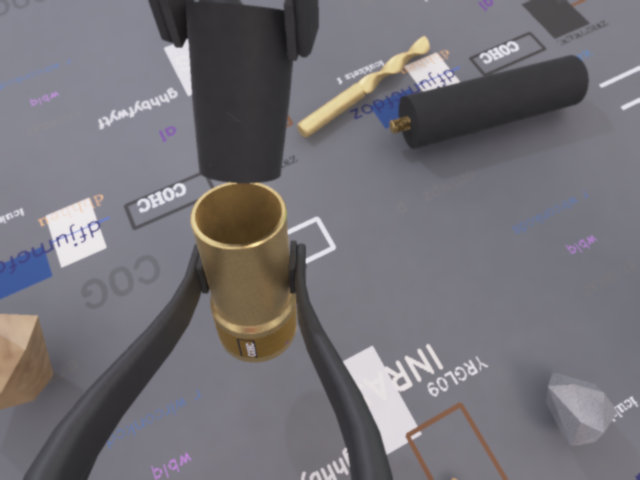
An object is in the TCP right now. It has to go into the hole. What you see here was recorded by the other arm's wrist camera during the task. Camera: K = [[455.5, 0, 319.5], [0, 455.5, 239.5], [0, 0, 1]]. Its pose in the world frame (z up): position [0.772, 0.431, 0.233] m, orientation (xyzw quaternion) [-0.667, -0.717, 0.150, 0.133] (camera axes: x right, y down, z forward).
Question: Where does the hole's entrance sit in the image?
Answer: (238, 211)
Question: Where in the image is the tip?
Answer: (240, 172)
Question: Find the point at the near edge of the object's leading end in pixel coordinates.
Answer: (246, 183)
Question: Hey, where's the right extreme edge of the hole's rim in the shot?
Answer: (281, 205)
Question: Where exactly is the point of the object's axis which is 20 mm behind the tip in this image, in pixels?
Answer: (241, 98)
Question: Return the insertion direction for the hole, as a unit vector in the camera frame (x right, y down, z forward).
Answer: [-0.02, 0.66, 0.75]
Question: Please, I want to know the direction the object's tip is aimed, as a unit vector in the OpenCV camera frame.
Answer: [-0.08, 0.92, 0.38]
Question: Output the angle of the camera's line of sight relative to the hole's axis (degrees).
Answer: 46
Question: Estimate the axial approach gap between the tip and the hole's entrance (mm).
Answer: 14.8
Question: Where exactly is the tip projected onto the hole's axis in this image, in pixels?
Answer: (232, 174)
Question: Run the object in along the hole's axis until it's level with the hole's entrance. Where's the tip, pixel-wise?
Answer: (246, 209)
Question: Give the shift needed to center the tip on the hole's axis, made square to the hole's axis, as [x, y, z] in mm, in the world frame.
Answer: [1.1, -2.1, 0.4]
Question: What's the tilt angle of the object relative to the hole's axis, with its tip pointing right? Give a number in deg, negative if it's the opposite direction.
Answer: -9
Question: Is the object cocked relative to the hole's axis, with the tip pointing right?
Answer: no
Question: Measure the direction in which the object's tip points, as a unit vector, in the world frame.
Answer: [0.70, -0.03, -0.71]
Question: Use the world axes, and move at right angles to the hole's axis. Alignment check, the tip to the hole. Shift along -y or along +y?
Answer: -y
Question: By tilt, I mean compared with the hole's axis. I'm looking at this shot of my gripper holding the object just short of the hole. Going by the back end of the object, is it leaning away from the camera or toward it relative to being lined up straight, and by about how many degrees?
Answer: Away from the camera, 25°
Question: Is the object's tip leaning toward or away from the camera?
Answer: It's leaning toward the camera.
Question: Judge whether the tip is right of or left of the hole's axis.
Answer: right
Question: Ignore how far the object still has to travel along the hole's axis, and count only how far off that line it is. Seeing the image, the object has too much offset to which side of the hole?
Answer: The right
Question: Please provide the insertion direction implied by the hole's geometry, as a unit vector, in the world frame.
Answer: [0.32, 0.00, -0.95]
